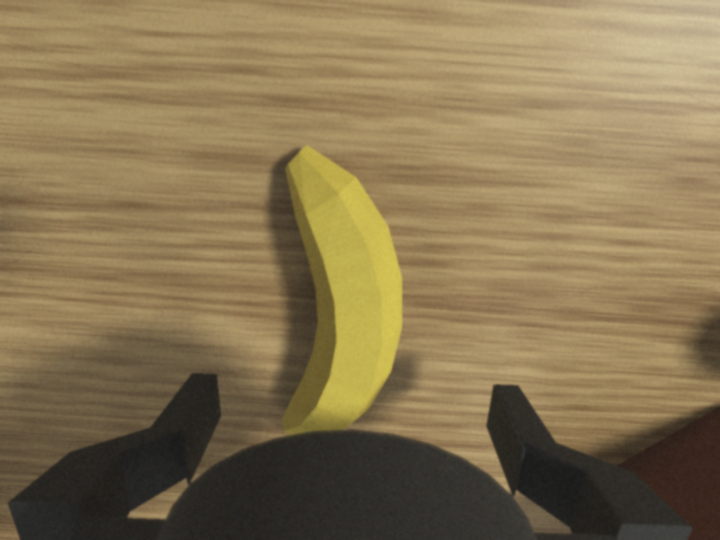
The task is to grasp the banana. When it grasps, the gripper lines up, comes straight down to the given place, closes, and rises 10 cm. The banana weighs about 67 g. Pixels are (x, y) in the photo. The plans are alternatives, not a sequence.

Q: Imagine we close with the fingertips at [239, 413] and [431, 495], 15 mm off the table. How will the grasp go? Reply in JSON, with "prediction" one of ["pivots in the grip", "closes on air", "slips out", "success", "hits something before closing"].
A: {"prediction": "slips out"}

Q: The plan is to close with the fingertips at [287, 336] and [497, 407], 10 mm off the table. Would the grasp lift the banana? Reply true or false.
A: true

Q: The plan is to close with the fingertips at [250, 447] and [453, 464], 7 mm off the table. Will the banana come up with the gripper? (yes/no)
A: no

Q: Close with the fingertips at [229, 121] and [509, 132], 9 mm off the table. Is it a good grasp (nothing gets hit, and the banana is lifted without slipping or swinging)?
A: No.

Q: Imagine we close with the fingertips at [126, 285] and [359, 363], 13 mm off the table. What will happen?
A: A finger hits the banana on the way in.

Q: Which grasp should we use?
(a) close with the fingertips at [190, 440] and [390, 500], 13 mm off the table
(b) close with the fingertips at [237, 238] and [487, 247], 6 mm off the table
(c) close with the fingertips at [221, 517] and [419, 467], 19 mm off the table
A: (b)
